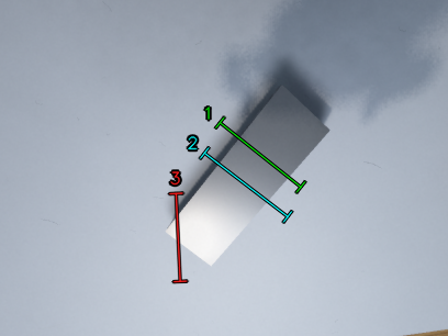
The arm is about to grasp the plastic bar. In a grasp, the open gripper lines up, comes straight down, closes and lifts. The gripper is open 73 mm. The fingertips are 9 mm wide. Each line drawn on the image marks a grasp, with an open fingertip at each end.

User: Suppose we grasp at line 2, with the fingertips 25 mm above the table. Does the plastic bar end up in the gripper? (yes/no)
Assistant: yes
